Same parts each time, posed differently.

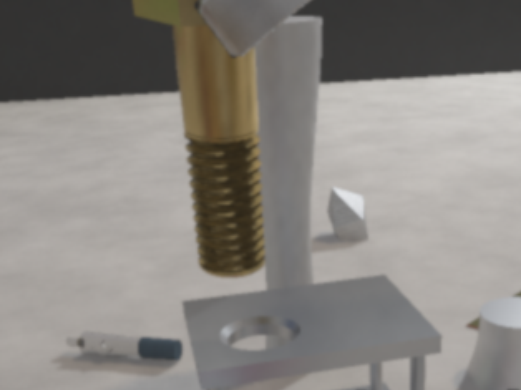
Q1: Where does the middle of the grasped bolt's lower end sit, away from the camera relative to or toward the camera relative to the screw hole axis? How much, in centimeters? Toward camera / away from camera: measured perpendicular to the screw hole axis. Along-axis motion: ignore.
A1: toward, 0.5 cm

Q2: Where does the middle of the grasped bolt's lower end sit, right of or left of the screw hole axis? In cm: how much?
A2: left, 0.6 cm

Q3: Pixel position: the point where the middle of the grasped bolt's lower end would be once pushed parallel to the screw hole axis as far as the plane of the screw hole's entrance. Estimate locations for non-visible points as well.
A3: (241, 341)

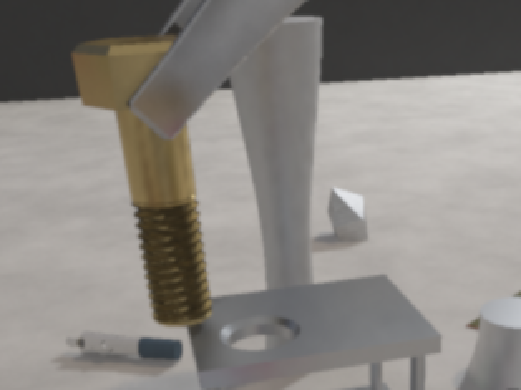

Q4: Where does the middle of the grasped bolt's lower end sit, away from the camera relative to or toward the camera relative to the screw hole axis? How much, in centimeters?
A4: away, 1.3 cm

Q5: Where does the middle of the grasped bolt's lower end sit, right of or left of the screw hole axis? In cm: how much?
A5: left, 2.4 cm

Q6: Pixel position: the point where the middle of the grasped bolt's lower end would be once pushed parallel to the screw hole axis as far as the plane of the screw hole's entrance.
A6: (184, 324)

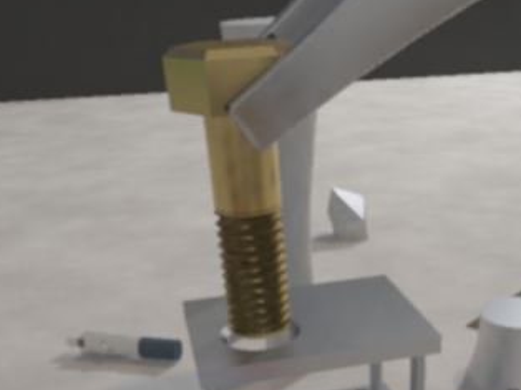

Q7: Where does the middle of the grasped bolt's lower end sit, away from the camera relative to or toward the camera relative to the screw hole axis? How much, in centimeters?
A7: 0.0 cm

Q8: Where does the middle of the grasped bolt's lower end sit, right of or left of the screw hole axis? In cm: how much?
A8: 0.0 cm

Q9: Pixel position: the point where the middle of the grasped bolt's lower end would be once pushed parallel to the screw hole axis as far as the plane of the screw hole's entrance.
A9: (260, 332)

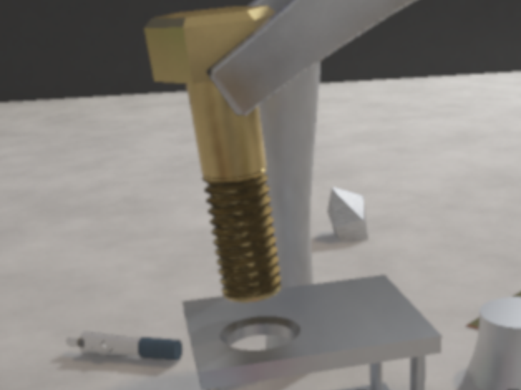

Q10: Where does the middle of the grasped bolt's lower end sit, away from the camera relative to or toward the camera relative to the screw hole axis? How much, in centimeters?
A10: away, 1.3 cm

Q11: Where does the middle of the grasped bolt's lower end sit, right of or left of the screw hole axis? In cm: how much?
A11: left, 0.1 cm

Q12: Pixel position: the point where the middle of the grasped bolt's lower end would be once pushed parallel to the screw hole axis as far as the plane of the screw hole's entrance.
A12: (254, 316)

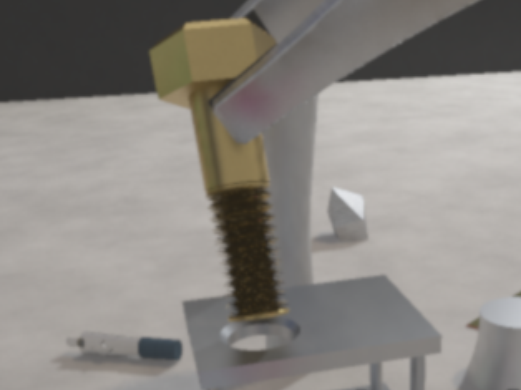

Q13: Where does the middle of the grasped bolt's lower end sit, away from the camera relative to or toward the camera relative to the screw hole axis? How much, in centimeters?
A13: toward, 0.4 cm

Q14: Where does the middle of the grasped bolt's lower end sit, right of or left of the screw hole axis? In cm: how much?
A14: 0.0 cm

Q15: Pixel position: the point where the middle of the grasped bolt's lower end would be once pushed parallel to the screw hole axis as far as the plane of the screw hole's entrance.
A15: (261, 337)

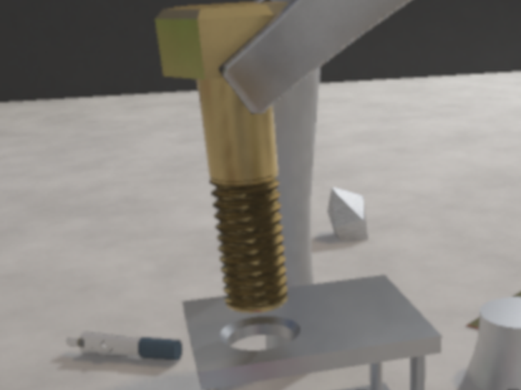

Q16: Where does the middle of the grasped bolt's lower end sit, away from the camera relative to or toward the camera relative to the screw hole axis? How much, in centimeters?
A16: 0.0 cm

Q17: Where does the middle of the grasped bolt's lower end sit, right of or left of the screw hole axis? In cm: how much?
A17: 0.0 cm

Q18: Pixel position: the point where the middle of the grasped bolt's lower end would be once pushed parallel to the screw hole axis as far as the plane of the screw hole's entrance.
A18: (259, 332)

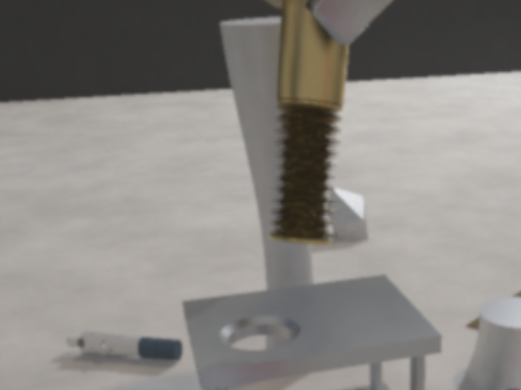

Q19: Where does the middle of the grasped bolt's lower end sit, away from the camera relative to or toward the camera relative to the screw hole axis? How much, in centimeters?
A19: away, 0.4 cm

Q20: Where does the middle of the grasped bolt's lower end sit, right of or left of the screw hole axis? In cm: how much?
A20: right, 1.5 cm

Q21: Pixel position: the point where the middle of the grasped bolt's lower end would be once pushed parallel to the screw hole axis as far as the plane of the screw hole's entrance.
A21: (305, 323)

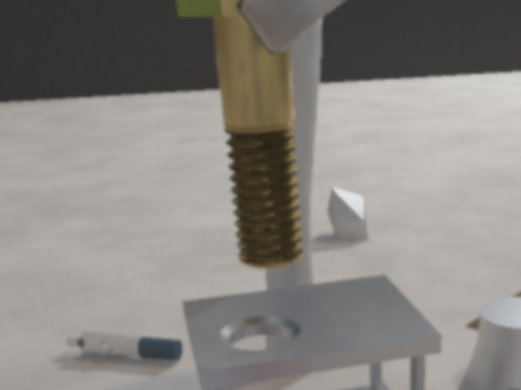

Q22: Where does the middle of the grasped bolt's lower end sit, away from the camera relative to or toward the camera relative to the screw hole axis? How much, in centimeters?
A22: away, 0.1 cm

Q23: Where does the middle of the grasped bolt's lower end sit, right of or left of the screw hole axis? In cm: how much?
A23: right, 0.5 cm

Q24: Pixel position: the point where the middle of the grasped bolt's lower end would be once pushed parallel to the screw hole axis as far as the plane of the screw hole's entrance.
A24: (277, 330)
